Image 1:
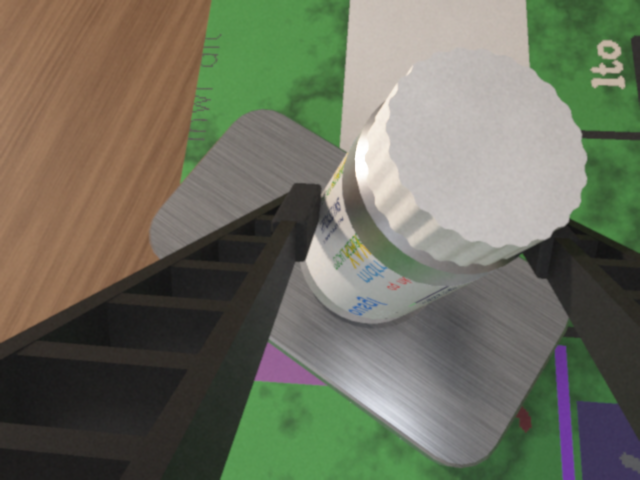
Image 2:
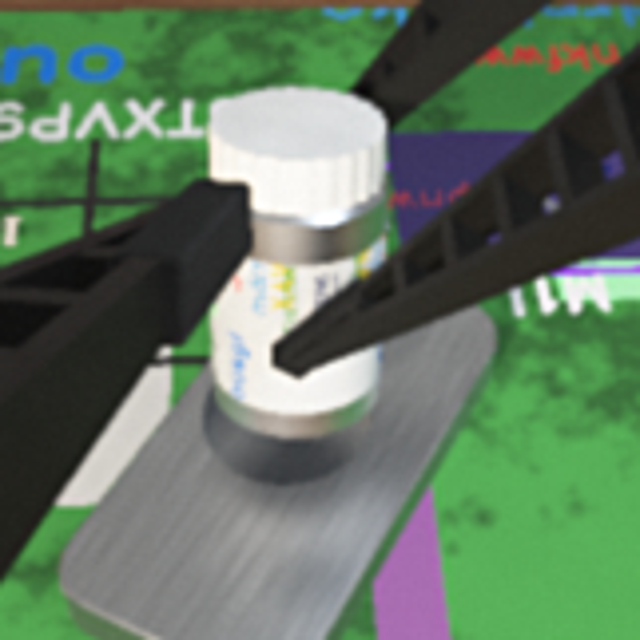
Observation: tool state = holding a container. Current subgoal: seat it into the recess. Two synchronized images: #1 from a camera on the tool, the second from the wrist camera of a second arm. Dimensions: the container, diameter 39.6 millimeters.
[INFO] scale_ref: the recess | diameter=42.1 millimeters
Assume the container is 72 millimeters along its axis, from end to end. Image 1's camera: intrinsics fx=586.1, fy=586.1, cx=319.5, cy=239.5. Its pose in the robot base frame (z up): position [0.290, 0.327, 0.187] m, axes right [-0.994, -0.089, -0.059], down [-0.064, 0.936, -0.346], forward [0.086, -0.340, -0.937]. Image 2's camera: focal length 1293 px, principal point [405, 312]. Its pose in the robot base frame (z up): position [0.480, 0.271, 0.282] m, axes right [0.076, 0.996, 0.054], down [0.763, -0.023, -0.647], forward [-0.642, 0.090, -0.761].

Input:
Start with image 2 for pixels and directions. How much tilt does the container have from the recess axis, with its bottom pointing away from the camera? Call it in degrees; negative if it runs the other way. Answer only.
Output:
-16
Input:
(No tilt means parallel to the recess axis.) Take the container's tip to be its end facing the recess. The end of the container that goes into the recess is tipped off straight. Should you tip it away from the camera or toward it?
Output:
away
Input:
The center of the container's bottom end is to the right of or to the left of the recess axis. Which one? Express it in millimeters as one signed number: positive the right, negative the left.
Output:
3
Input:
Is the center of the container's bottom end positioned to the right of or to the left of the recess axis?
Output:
Right
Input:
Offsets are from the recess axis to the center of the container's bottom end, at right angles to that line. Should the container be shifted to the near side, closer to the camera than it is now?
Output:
No
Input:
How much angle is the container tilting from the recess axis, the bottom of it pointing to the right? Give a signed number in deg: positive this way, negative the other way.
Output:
-1
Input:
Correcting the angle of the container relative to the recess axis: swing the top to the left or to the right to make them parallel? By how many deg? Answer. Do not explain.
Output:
Left, 1°
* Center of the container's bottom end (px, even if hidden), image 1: [365, 255]
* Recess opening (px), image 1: [372, 260]
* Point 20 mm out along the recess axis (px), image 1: [374, 237]
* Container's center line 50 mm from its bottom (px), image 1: [437, 190]
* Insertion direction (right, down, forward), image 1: [0.06, 0.35, 0.94]
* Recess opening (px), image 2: [286, 414]
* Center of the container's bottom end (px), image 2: [296, 392]
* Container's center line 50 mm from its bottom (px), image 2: [297, 213]
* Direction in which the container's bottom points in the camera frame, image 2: [-0.05, 0.84, 0.55]
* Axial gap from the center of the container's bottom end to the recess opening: 12 mm
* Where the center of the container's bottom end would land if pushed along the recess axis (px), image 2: [297, 421]
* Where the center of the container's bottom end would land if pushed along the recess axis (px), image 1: [364, 268]
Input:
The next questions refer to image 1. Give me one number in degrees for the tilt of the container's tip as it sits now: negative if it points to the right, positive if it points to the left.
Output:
+16°
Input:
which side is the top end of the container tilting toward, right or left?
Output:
right
